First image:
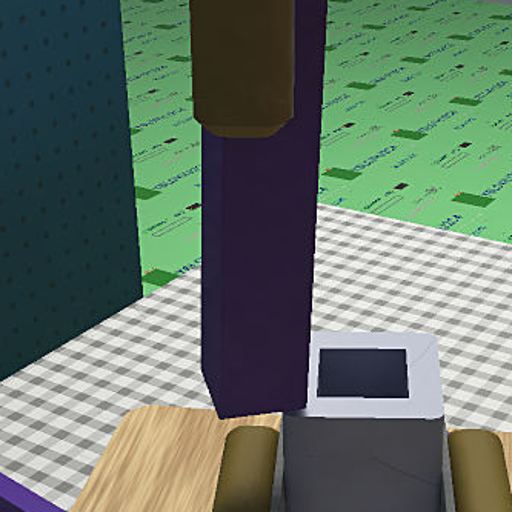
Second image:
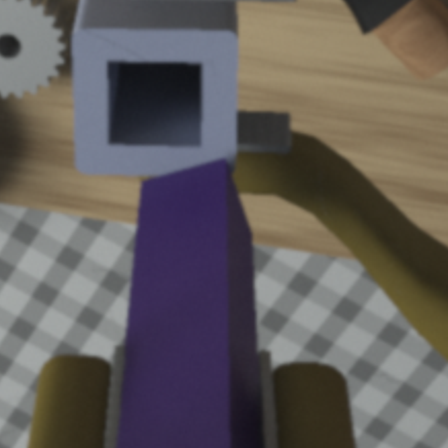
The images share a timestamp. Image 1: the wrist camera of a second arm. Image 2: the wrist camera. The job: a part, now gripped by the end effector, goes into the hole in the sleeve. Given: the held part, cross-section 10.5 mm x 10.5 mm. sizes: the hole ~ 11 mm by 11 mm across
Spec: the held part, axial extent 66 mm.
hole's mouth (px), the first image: [362, 372]
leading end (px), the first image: [252, 390]
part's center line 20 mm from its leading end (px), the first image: [256, 242]
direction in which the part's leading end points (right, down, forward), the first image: [-0.03, 0.89, 0.45]
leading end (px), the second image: [197, 206]
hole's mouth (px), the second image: [154, 104]
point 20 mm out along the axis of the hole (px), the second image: [147, 188]
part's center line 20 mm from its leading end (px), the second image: [194, 289]
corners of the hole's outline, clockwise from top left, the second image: [107, 60], [202, 62], [201, 147], [108, 145]
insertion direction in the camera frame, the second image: [0.11, -0.41, 0.90]
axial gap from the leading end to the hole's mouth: 0.5 mm
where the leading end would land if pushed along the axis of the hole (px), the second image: [197, 204]
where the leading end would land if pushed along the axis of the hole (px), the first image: [252, 394]
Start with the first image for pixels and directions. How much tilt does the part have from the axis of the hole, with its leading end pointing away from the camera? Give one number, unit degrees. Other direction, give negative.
0
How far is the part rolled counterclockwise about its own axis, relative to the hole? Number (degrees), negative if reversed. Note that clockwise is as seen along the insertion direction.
+19
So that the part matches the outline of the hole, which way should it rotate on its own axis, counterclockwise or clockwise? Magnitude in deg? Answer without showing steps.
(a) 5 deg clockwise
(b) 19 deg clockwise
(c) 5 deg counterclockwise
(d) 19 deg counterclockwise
b
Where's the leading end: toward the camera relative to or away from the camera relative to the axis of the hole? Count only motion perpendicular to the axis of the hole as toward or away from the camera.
toward
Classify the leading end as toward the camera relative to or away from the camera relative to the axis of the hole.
toward
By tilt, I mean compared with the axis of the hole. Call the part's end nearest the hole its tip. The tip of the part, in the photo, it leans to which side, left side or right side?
left
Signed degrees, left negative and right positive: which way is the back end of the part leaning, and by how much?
+4°
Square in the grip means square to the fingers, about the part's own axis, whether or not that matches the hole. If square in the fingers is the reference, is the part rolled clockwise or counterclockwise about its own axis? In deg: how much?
19 deg counterclockwise
